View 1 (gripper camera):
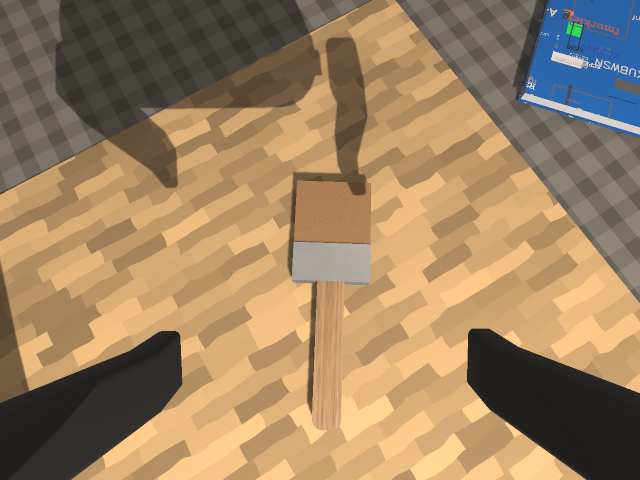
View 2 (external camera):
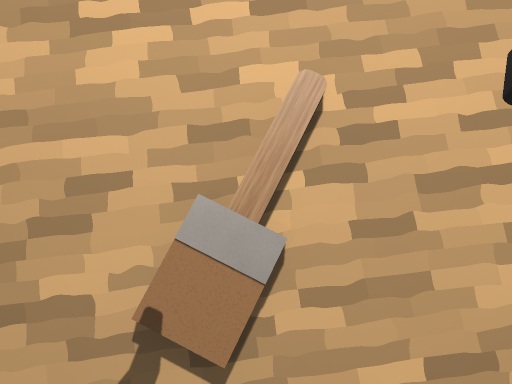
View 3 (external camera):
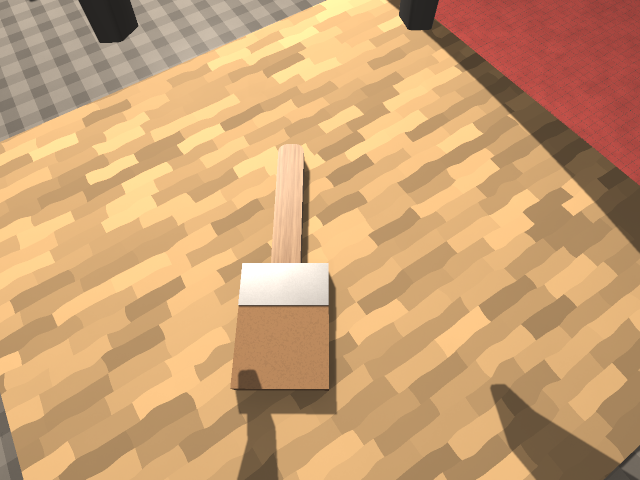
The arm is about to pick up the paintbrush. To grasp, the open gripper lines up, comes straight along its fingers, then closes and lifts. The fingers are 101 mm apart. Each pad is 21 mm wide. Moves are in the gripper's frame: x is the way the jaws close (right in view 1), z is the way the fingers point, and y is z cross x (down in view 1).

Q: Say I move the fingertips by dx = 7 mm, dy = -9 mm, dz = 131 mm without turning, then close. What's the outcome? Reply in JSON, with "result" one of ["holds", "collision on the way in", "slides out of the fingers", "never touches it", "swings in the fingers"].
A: {"result": "holds"}

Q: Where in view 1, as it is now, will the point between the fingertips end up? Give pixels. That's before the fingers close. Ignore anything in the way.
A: (332, 270)

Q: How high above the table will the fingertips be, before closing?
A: 13 mm

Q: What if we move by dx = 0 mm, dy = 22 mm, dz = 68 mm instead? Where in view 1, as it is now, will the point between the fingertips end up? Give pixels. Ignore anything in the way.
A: (324, 349)

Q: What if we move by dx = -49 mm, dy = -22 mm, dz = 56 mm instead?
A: (220, 271)

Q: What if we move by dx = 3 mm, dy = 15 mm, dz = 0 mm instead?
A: (332, 399)

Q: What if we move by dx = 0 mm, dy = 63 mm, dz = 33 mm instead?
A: (325, 468)
